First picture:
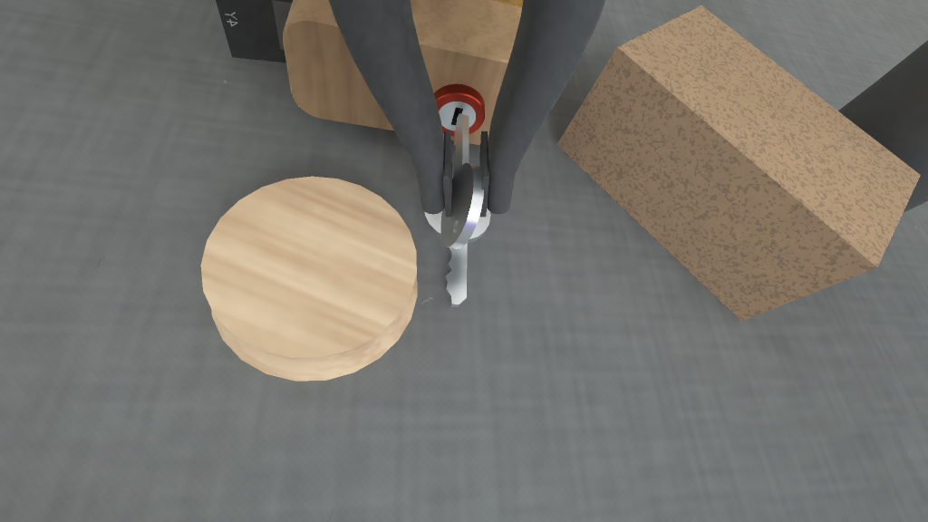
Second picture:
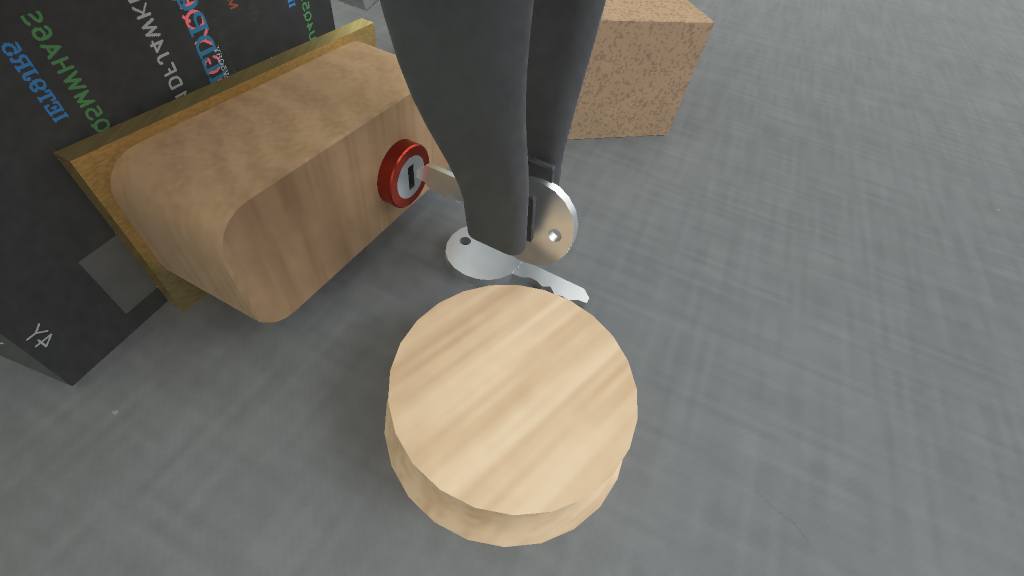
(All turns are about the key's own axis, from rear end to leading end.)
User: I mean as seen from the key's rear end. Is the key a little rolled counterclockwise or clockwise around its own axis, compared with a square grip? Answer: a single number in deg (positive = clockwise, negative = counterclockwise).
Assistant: 24
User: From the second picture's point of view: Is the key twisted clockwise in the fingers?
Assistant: Yes
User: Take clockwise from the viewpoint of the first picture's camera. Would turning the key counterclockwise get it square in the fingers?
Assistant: Yes
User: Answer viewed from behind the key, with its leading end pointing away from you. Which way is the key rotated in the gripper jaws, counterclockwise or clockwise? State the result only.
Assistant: Clockwise
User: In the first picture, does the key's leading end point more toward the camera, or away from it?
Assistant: Away
